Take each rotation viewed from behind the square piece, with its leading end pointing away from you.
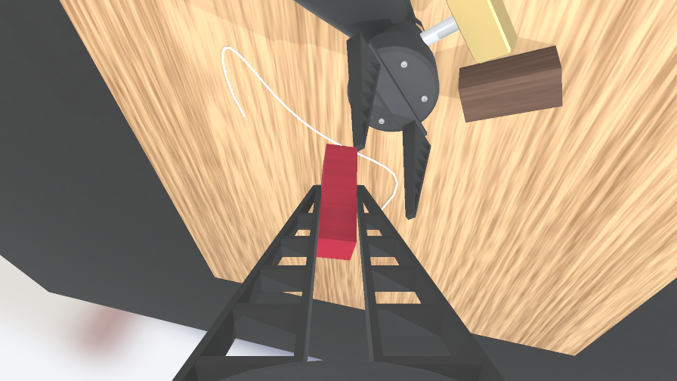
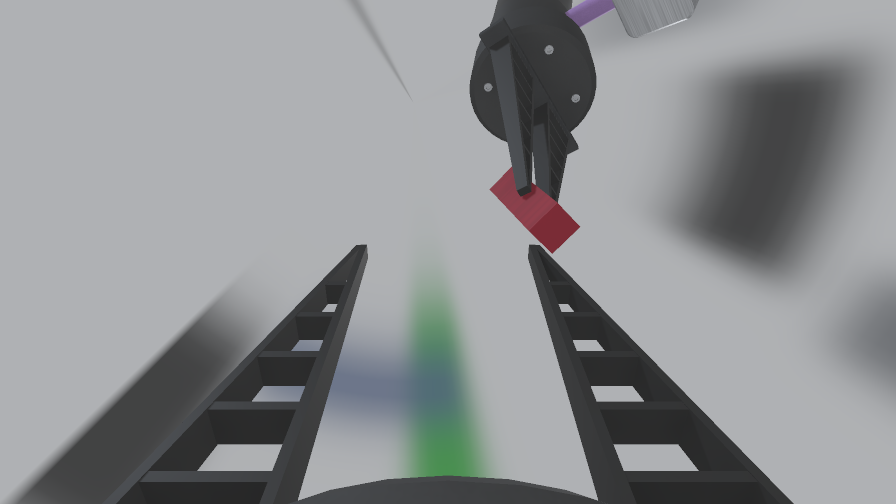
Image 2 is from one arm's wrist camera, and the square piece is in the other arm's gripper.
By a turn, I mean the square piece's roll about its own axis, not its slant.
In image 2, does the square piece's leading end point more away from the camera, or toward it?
toward
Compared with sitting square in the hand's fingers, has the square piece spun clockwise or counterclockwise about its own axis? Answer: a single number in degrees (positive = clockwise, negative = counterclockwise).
8.4
